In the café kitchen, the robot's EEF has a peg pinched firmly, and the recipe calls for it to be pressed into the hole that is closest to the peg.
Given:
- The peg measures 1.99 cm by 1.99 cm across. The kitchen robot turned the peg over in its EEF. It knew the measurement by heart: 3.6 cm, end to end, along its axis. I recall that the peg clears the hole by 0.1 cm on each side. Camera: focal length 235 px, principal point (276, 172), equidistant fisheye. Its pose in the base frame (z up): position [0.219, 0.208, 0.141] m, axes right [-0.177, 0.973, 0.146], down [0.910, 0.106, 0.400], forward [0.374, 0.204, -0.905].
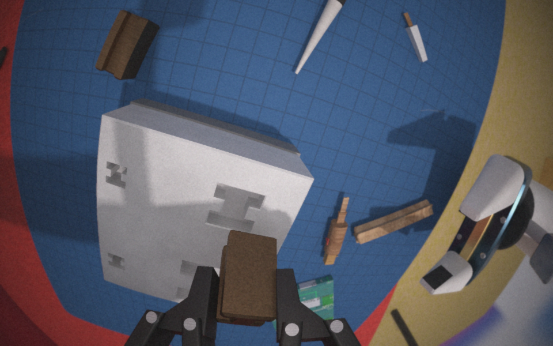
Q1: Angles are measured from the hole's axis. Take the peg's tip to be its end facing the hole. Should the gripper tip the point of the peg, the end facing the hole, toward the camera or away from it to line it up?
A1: Away from it

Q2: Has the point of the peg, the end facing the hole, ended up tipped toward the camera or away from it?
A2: Toward the camera

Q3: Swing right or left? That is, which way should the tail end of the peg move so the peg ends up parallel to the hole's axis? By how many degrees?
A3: Right, 6 degrees

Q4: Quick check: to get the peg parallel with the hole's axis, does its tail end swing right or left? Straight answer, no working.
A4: Right

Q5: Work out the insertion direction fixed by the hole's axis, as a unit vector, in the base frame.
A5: [0.00, 0.00, -1.00]

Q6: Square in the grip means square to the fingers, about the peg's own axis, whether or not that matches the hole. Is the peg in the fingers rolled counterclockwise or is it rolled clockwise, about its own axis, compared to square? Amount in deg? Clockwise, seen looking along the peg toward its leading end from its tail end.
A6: Clockwise, 20 degrees

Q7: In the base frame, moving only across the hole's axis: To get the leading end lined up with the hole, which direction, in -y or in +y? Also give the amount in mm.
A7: -y, 6.9 mm

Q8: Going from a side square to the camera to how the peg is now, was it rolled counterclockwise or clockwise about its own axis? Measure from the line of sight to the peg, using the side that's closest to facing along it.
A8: Clockwise

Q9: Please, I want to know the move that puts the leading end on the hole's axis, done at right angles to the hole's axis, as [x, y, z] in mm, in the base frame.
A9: [-10.8, -6.9, 0.0]

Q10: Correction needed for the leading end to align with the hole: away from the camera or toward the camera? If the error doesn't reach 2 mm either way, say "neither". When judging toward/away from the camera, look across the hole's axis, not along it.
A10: Toward
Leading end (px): (247, 243)
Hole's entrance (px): (234, 210)
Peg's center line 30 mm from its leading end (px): (244, 308)
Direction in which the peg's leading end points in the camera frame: [-0.01, -0.70, 0.72]
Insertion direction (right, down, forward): [-0.15, -0.40, 0.90]
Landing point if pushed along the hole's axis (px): (247, 230)
